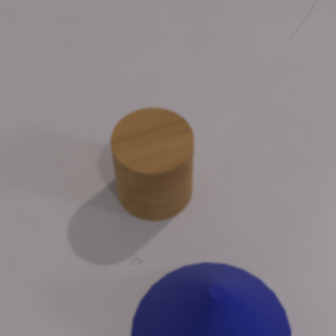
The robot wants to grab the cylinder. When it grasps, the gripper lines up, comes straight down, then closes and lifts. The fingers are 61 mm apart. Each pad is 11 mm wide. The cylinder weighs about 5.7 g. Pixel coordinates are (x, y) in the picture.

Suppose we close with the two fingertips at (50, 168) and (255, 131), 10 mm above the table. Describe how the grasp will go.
It's held firmly, and lifts cleanly.
